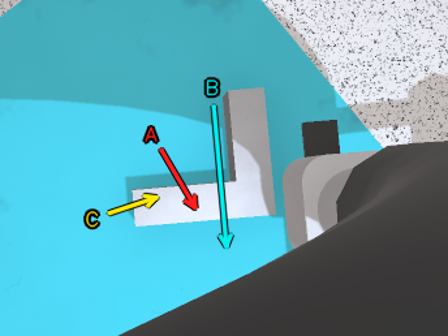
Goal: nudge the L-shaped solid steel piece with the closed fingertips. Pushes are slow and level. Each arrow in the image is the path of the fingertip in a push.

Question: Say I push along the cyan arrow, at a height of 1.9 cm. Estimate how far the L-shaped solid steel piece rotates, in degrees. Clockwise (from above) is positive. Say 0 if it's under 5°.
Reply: 0
